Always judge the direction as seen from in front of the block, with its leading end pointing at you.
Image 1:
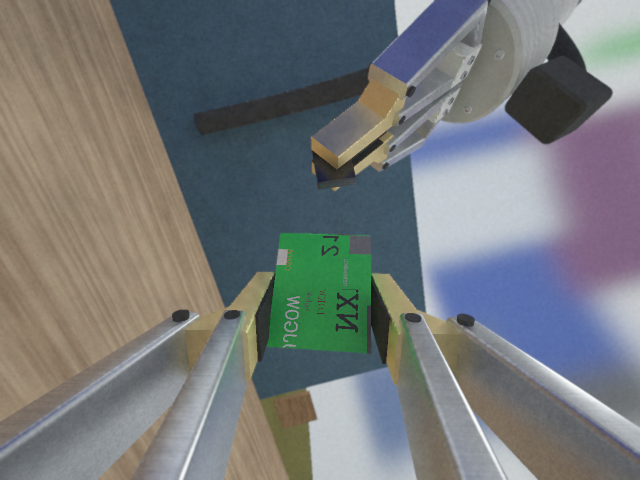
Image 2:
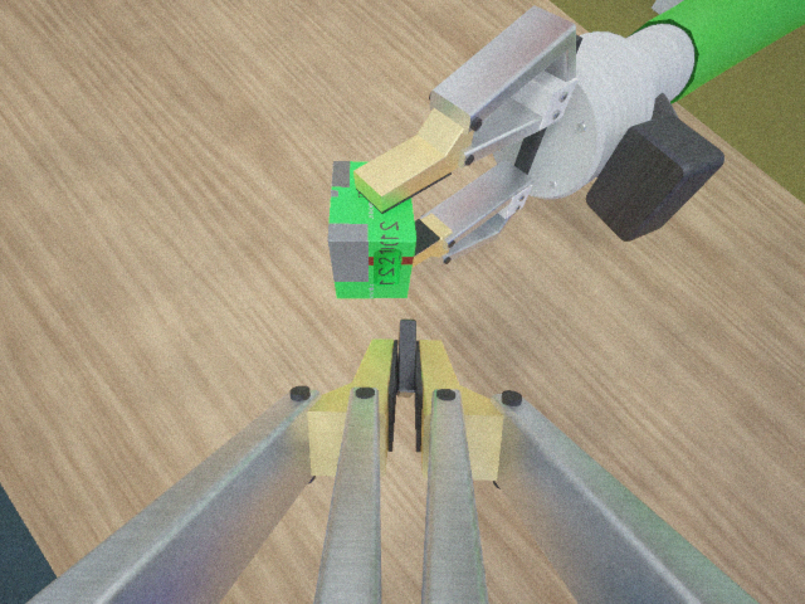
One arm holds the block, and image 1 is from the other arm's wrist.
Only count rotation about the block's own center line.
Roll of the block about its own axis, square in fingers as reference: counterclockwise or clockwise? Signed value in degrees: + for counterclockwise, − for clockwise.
3
